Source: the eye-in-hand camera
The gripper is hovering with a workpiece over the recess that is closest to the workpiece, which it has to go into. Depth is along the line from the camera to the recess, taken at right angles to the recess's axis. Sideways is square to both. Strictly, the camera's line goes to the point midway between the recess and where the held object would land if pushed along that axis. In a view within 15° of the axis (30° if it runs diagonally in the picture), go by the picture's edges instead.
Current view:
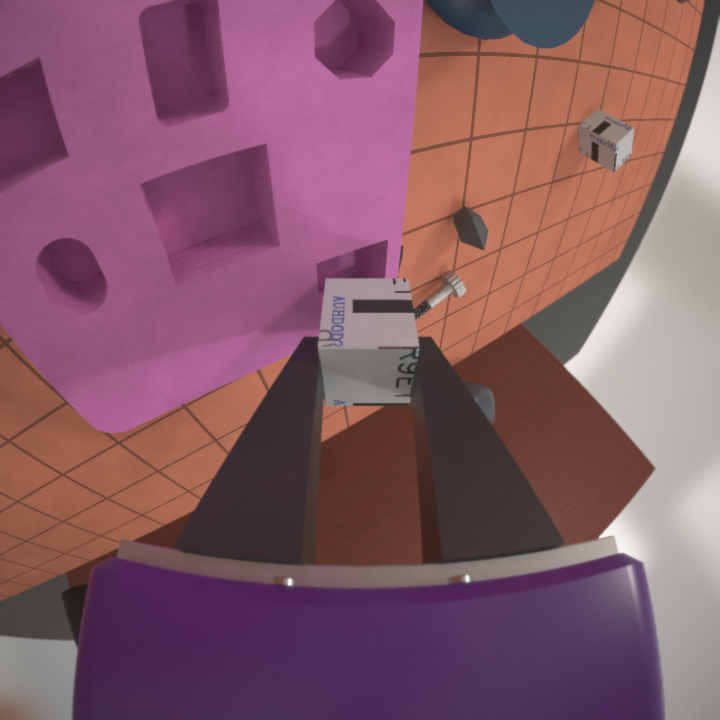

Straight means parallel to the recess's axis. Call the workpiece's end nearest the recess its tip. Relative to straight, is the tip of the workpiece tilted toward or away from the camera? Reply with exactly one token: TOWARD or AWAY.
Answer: AWAY

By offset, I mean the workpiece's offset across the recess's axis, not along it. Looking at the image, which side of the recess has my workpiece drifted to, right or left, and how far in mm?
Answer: Left, 3.1 mm

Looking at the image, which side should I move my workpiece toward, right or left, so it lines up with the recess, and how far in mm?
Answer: Right, 3.1 mm

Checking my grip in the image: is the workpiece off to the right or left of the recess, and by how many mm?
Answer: Left, 3.1 mm

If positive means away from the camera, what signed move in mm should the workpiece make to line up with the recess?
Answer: -4.6 mm

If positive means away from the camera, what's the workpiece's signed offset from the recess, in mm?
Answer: +4.6 mm

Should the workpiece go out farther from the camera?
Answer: No

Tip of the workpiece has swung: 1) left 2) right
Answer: 2

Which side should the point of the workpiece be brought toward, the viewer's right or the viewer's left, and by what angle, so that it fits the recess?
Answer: The viewer's left, 24°

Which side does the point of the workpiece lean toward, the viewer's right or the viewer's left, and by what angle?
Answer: The viewer's right, 24°
